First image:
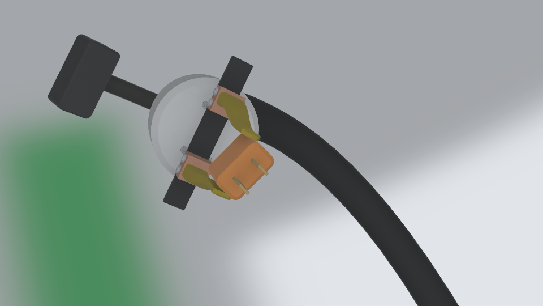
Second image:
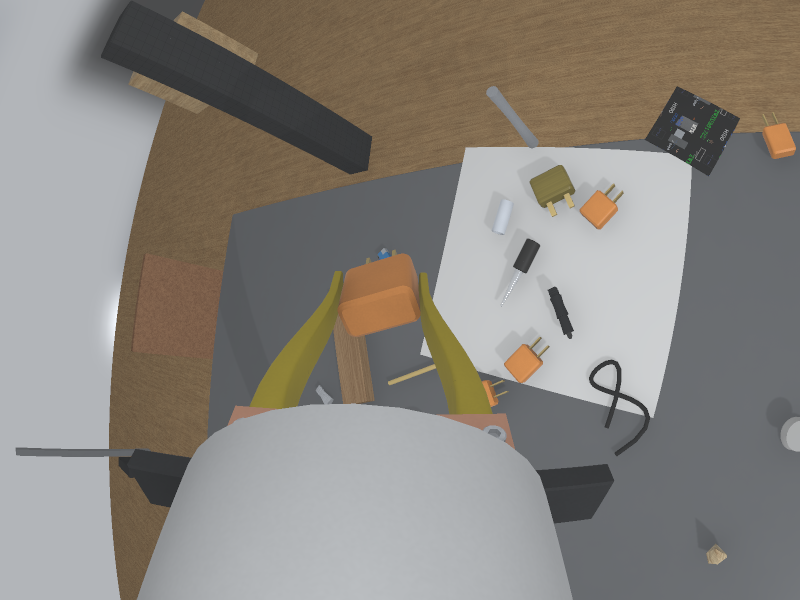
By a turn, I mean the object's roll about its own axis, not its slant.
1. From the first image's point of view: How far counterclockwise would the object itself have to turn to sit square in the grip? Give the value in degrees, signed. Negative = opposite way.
+20

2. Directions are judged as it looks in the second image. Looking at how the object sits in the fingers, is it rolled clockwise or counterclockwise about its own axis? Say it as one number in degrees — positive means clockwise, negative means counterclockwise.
-20

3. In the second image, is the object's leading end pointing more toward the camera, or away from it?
away
